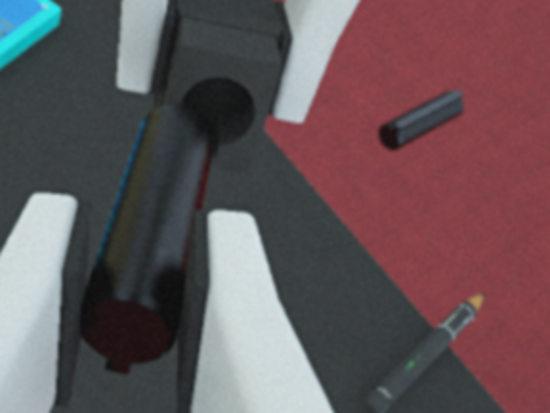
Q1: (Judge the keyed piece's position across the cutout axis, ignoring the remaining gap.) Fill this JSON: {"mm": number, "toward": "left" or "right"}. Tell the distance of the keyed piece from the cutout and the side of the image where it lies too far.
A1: {"mm": 7.8, "toward": "left"}
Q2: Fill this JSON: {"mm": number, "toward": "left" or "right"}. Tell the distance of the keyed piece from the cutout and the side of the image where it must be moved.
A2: {"mm": 7.8, "toward": "right"}
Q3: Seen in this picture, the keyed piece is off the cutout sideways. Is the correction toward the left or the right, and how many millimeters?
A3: Toward the right, 7.8 mm
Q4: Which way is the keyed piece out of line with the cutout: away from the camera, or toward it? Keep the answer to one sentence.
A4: It is out of line away from the camera.
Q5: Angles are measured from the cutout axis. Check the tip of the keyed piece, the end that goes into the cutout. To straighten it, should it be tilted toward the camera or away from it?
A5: Away from it
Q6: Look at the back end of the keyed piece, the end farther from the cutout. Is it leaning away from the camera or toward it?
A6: Away
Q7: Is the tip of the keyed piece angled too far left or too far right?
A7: Too far right
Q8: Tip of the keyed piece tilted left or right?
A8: Right
